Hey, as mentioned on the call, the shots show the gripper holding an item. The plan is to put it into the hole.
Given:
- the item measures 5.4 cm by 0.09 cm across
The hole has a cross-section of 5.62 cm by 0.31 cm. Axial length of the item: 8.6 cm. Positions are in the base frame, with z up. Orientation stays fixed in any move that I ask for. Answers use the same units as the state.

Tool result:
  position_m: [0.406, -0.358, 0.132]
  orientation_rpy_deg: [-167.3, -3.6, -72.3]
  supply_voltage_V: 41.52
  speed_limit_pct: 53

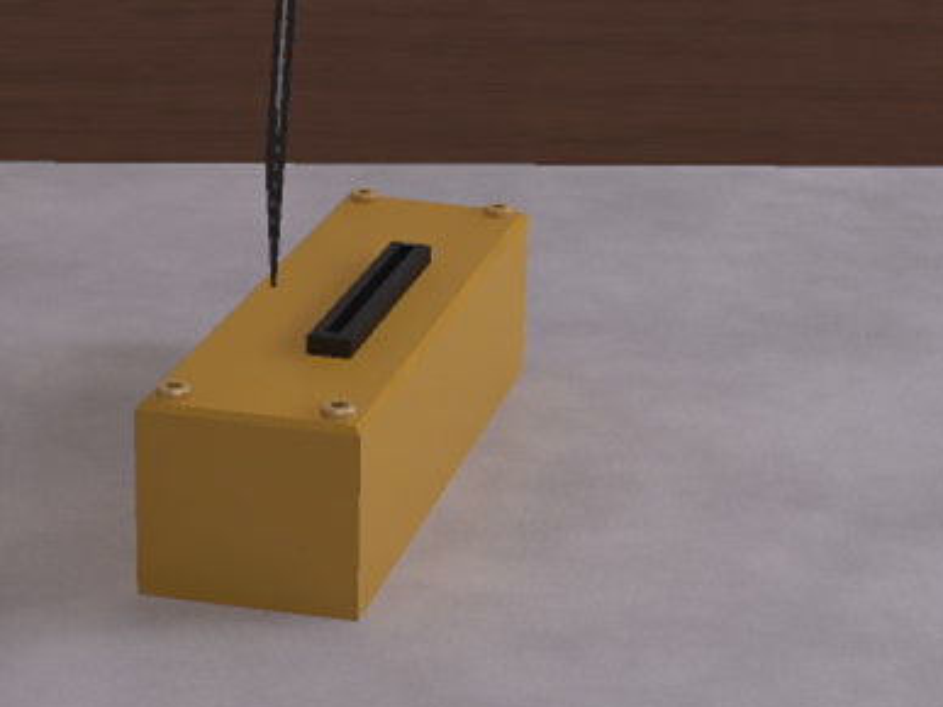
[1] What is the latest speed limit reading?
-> 53%
